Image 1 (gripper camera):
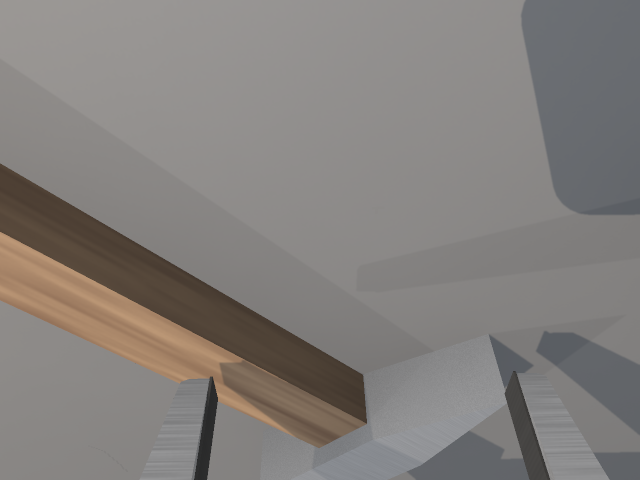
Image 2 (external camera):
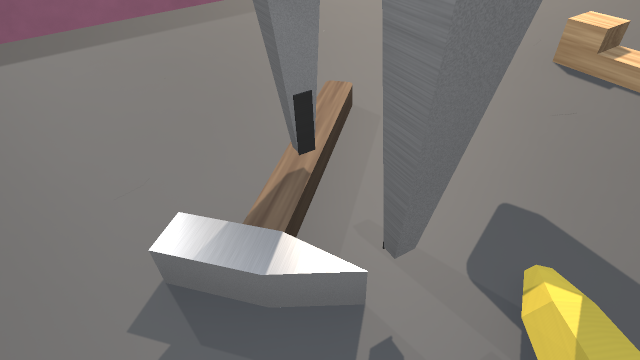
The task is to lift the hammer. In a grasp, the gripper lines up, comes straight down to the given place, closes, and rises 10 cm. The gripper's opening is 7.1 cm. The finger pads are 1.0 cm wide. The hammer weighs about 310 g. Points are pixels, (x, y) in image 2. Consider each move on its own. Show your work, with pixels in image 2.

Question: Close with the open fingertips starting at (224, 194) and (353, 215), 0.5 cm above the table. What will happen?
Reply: Way in: clear.
The fingers overlap it by 1.2 cm from their tips.
Width at the pads: 2.0 cm
Once gripped, the pads press on it head-on.
Weight: about 310 g
Center of mass: (253, 246), 3.5 cm horizontally from the middle of where it's gripped
The pads can hold that.
Answer: It's held firmly, and lifts cleanly.

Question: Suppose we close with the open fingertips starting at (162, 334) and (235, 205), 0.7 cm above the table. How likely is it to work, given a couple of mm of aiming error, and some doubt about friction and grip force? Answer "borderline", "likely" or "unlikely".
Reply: Way in: clear.
The fingers overlap it by 1.6 cm from their tips.
Width at the pads: 2.2 cm
Once gripped, the pads press on it head-on.
Weight: about 310 g
Center of mass: (253, 246), 2.3 cm horizontally from the middle of where it's gripped
The pads can hold that.
Answer: likely
